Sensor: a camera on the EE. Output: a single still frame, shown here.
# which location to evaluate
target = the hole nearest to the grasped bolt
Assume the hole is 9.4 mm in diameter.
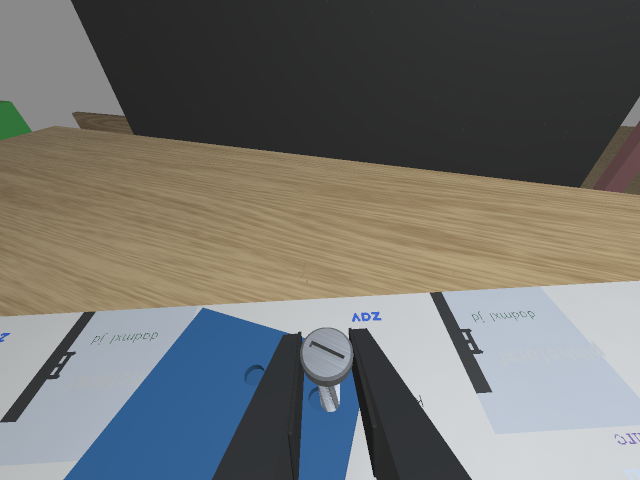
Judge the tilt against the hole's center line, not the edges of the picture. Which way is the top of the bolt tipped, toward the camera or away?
toward
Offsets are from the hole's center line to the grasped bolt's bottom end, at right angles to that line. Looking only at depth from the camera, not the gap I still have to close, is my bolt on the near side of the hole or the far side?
It's on the near side.
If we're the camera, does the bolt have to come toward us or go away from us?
away from us
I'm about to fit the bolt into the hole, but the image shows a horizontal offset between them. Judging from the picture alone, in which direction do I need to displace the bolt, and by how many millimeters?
Left, 5 mm.
